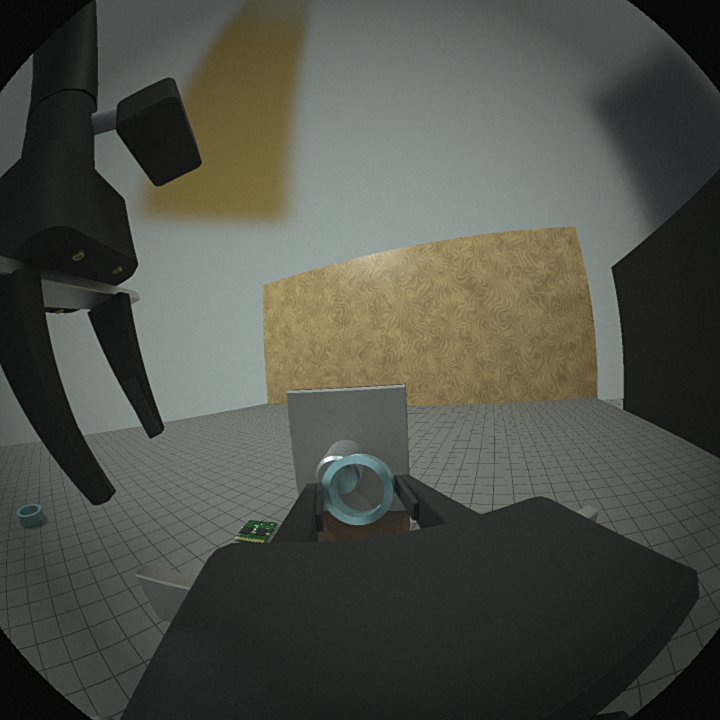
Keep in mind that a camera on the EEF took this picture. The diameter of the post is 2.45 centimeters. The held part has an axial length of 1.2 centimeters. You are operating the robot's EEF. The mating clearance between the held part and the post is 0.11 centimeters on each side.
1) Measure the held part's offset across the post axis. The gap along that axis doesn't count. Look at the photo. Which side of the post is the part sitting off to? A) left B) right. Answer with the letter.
B
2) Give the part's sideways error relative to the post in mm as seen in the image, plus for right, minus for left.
+13.6 mm
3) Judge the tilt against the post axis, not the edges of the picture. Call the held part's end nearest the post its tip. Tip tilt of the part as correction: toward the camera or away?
As correction, the tip should be tilted 13.0° toward the camera.
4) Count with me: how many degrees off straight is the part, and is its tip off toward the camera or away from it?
13.0 degrees, away from the camera.
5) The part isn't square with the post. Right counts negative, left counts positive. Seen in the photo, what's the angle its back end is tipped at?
10.8°
